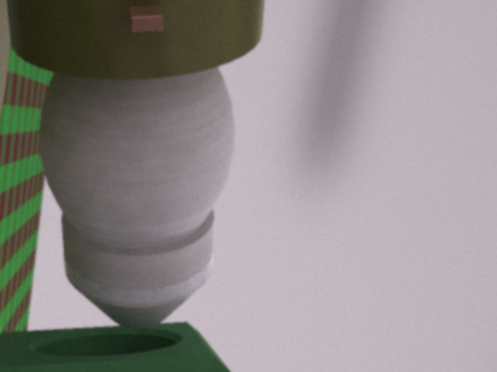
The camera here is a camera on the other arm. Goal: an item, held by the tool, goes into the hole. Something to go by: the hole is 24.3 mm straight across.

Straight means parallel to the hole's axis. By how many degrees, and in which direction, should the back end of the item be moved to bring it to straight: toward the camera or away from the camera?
28°, away from the camera
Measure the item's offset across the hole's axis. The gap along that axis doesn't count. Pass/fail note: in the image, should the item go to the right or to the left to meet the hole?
To the left
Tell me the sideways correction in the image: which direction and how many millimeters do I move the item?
Left, 5.9 mm
